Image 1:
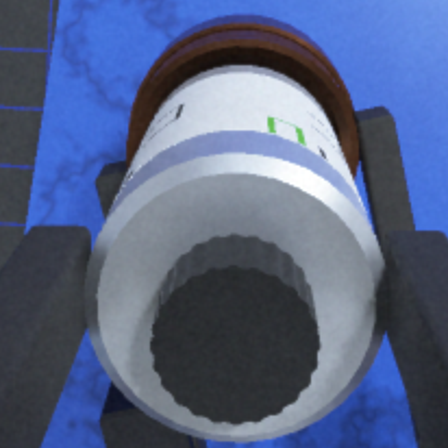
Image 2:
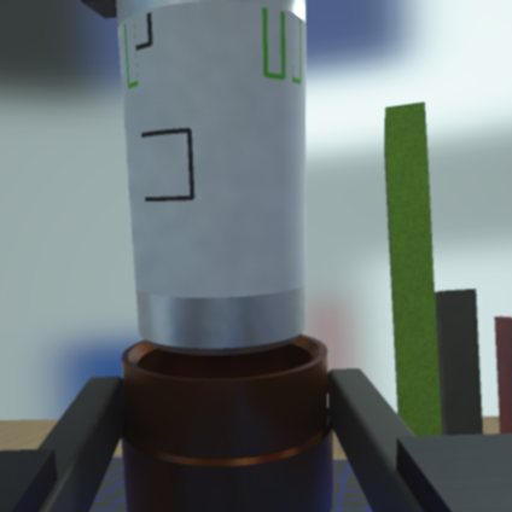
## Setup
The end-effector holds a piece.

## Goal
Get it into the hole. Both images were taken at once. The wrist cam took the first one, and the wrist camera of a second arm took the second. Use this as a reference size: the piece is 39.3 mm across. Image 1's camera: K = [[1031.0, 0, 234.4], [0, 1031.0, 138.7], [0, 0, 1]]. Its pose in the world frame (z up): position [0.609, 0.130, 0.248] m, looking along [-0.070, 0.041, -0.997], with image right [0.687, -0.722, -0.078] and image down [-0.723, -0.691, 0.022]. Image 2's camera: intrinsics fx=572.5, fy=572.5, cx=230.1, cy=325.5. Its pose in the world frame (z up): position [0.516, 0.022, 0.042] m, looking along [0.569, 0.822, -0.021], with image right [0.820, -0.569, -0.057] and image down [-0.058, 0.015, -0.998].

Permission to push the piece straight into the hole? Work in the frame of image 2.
Yes. It's lined up and straight, so push it straight in.
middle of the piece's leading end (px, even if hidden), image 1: [240, 158]
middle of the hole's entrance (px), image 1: [242, 154]
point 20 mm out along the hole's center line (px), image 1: [241, 178]
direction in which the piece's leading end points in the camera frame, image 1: [0.01, -0.21, 0.98]
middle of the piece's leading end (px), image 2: [222, 335]
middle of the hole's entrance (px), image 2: [224, 349]
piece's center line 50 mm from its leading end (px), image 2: [215, 112]
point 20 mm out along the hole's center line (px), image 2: [221, 265]
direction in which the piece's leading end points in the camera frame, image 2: [0.03, 0.98, 0.22]
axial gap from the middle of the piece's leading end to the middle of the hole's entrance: 3.5 mm
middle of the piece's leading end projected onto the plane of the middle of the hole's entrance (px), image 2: [223, 349]
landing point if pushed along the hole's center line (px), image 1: [240, 154]
